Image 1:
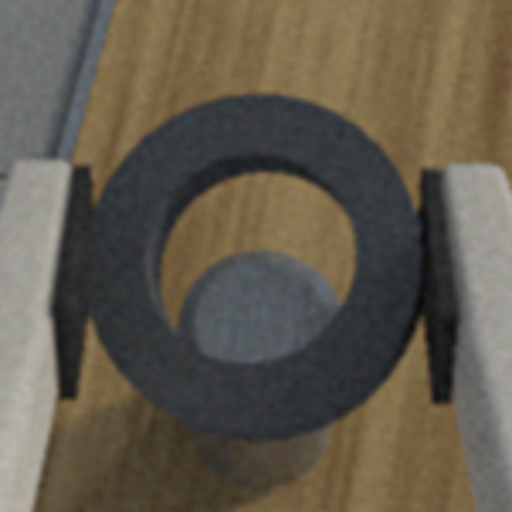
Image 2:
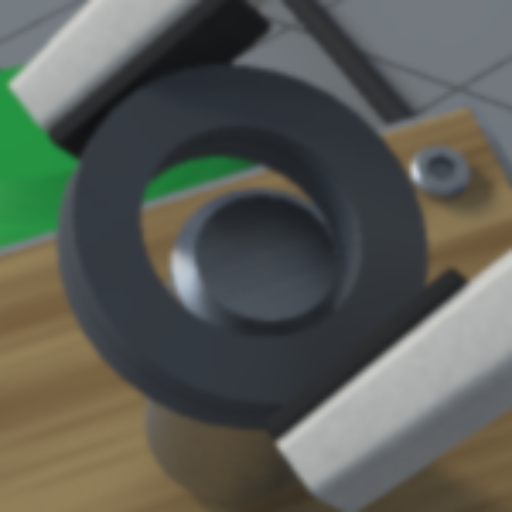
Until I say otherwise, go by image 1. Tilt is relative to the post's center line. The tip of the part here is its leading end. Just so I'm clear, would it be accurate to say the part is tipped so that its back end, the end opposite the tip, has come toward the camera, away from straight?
Yes

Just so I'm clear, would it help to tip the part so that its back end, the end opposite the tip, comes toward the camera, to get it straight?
No

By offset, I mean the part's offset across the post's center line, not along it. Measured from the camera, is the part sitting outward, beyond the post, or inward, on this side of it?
Outward

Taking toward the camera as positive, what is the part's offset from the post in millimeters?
-3 mm

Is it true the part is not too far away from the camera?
No

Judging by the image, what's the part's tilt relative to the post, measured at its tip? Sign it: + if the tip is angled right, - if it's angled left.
10.1°
